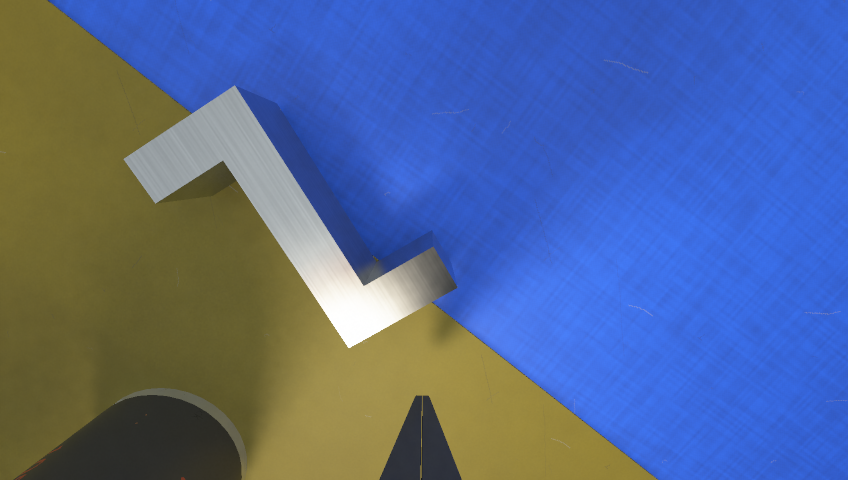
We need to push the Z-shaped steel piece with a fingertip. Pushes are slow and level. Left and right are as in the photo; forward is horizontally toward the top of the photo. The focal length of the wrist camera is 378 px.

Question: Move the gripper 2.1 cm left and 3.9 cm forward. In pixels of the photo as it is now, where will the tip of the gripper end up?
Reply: [359, 293]

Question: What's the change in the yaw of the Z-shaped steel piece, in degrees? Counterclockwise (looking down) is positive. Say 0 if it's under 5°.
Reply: 0
